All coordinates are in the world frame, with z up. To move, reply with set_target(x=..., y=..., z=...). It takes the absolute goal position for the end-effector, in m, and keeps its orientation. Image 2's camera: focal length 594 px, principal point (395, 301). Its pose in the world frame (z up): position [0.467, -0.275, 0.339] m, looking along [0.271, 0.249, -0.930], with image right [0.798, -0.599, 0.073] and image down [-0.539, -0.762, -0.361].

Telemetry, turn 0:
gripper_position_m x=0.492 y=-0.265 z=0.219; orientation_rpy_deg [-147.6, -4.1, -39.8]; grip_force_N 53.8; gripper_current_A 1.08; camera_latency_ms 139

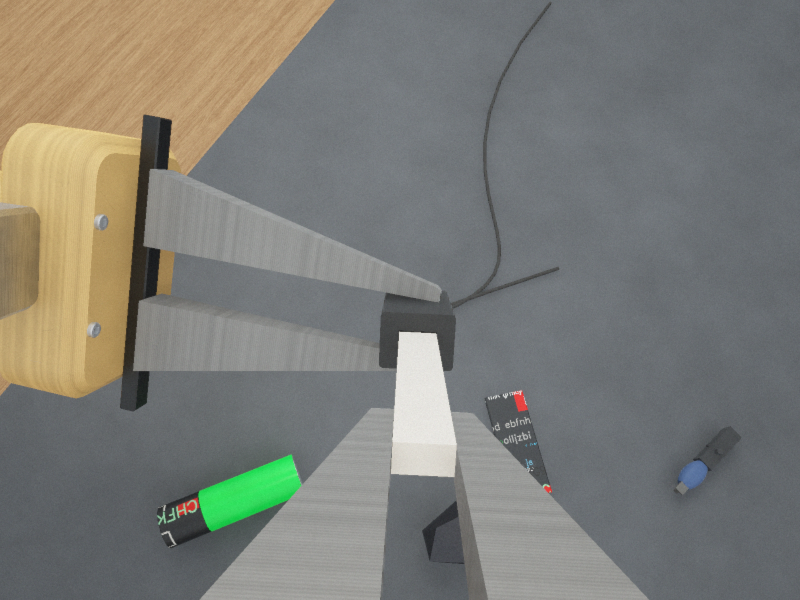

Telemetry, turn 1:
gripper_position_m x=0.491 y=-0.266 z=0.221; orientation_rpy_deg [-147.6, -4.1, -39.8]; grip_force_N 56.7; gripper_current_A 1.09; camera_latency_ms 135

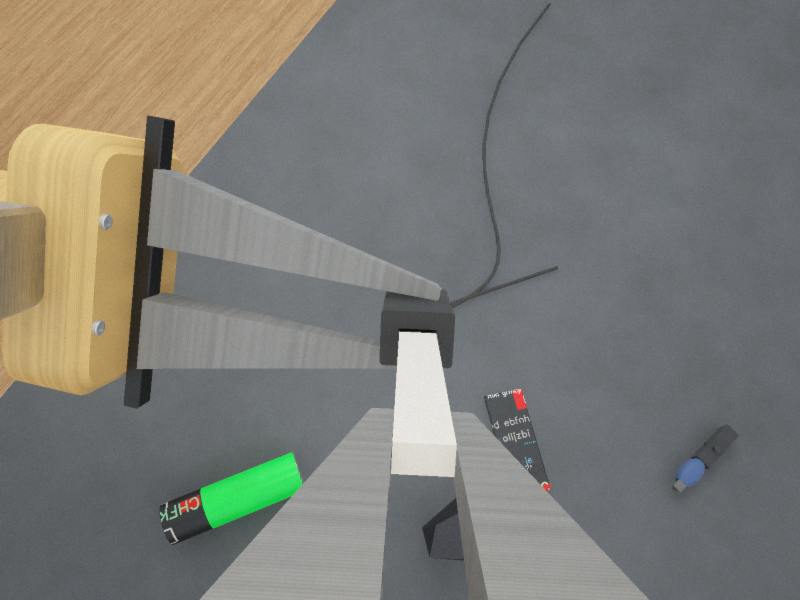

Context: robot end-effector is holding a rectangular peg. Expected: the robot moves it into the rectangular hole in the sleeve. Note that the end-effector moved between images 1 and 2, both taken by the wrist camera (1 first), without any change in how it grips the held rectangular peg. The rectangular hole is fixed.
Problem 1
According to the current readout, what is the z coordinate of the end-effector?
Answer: 0.221 m
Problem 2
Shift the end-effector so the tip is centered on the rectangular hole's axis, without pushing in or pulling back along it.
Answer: set_target(x=0.491, y=-0.266, z=0.221)
